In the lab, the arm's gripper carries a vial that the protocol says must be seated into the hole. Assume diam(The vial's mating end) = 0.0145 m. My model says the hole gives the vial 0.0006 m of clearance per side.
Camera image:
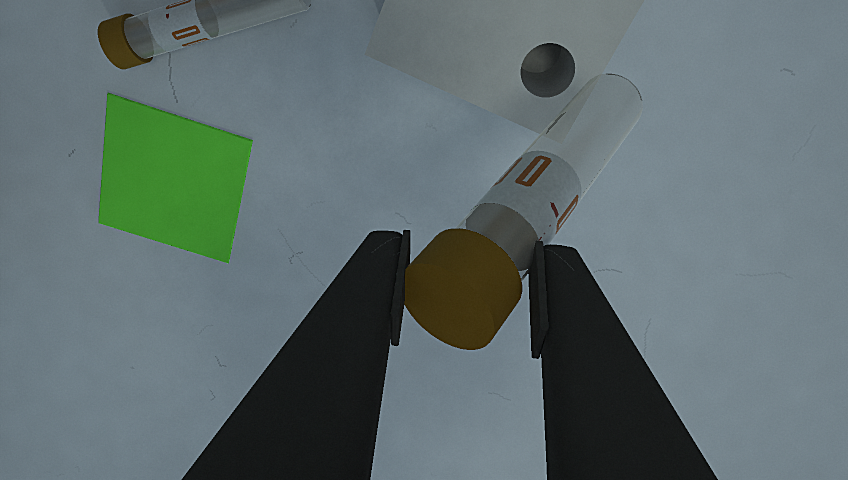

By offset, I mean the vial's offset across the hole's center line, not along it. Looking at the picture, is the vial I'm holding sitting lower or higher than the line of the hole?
higher
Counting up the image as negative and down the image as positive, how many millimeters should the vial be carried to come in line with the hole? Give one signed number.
+2.4 mm
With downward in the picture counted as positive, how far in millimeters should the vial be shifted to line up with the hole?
+2.4 mm
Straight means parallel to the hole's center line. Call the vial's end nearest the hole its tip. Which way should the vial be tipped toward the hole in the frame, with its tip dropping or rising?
dropping
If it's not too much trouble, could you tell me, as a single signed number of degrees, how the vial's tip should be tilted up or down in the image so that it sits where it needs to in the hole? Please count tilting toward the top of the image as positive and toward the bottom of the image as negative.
-13°
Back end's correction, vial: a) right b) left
a
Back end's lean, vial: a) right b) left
b
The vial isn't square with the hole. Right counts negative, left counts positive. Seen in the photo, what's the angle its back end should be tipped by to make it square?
-29°
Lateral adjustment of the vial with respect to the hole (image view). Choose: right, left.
Left
